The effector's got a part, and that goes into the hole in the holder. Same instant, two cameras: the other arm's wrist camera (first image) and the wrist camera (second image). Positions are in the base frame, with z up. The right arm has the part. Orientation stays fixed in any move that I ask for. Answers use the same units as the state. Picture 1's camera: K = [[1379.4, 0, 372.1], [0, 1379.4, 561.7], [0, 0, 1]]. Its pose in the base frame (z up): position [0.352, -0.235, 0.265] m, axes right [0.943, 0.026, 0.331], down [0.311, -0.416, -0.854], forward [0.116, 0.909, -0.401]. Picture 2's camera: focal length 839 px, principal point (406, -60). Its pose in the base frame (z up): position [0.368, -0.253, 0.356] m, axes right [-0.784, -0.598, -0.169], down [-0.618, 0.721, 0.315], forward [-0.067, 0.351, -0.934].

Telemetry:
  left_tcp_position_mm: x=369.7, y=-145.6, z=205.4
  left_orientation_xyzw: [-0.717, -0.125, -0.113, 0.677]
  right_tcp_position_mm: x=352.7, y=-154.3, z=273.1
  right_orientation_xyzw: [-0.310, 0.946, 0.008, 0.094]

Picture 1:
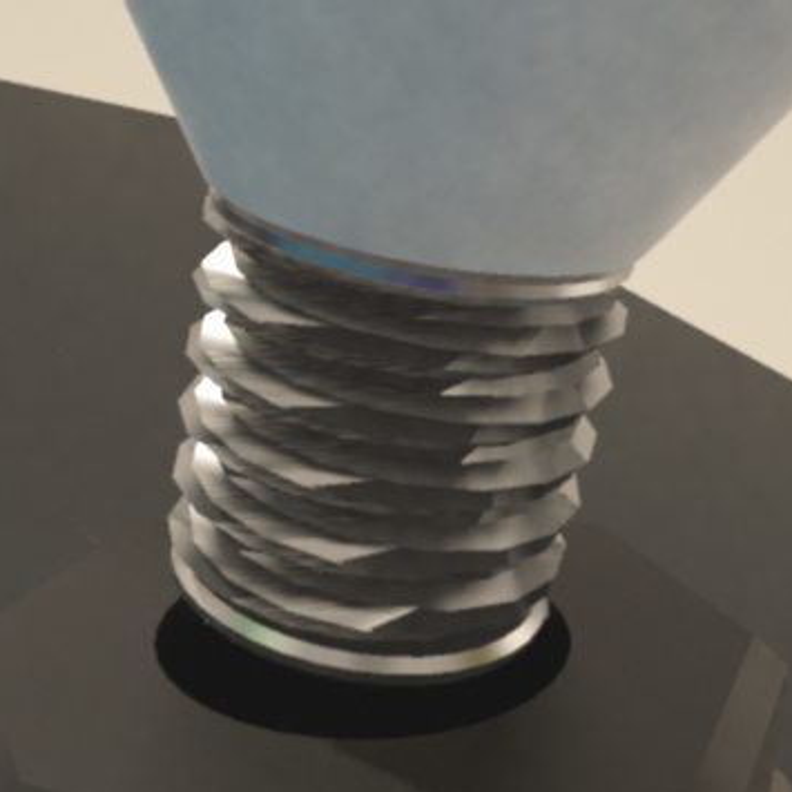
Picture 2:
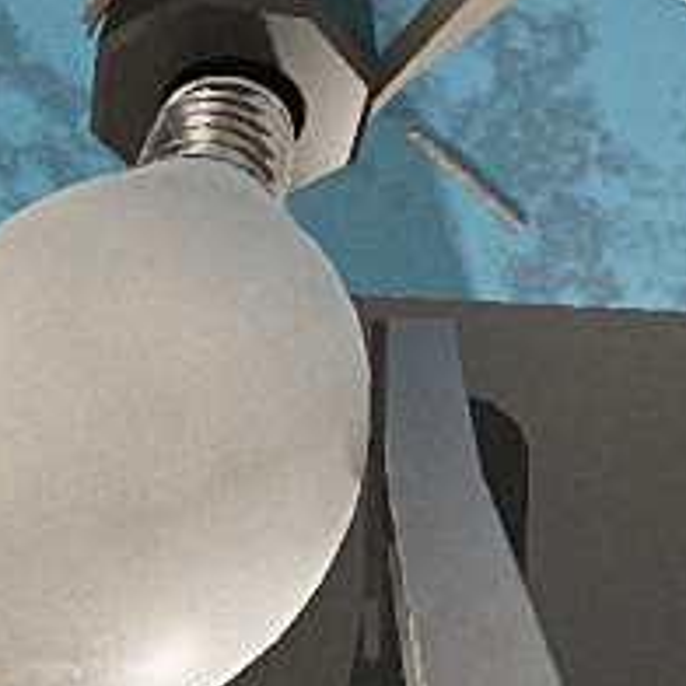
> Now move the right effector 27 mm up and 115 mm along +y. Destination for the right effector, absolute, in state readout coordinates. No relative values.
x=352.7, y=-39.3, z=300.1
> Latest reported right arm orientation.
[-0.310, 0.946, 0.008, 0.094]
